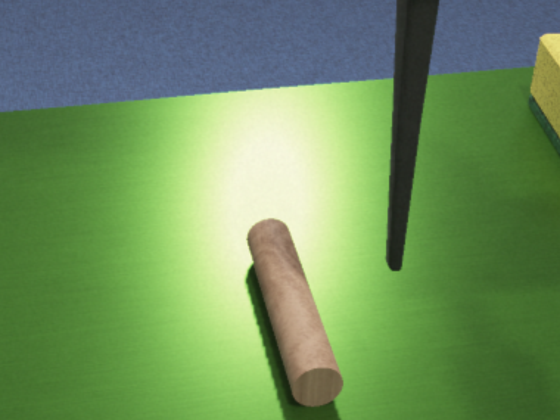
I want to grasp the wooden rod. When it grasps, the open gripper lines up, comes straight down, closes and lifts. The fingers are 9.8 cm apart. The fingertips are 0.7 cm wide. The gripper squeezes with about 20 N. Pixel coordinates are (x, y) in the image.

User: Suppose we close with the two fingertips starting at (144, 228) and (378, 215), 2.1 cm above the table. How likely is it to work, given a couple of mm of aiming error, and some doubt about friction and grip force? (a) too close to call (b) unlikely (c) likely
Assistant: b
